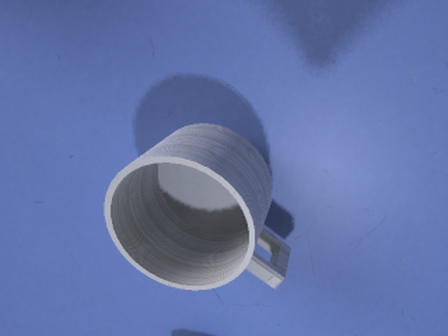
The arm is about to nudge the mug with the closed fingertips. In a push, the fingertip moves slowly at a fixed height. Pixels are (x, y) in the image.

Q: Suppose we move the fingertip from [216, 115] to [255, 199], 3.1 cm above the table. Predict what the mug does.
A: It slides, and turns clockwise by about 25° (seen from above).
